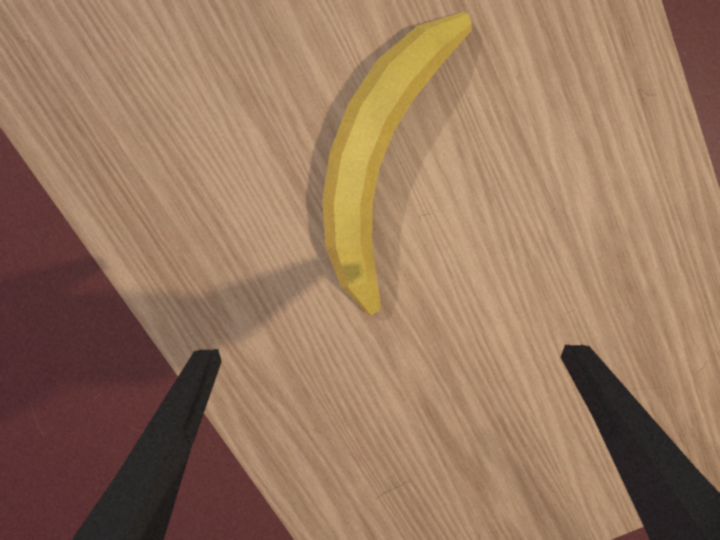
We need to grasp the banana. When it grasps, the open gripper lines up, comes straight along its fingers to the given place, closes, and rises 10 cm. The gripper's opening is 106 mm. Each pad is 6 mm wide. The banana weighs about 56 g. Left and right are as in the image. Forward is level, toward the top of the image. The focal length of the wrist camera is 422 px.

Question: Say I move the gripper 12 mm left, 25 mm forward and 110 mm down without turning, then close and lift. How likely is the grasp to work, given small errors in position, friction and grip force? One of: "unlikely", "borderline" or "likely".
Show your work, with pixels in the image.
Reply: Open fingertips: [258, 223] and [451, 221]
Their height above the table: 6 mm
Way in: clear.
The fingers overlap it by 19 mm from their tips.
Width at the pads: 25 mm
Once gripped, the pads press on it head-on.
Weight: about 56 g
Center of mass: [370, 164]
The pads can hold that.
Answer: likely

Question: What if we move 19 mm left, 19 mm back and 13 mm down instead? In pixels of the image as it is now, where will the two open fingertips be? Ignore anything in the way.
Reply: [181, 386] and [482, 383]

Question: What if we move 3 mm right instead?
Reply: [229, 354] and [569, 349]

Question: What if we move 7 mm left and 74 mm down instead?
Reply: [255, 285] and [476, 283]

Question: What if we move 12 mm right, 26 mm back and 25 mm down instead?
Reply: [278, 388] and [555, 384]
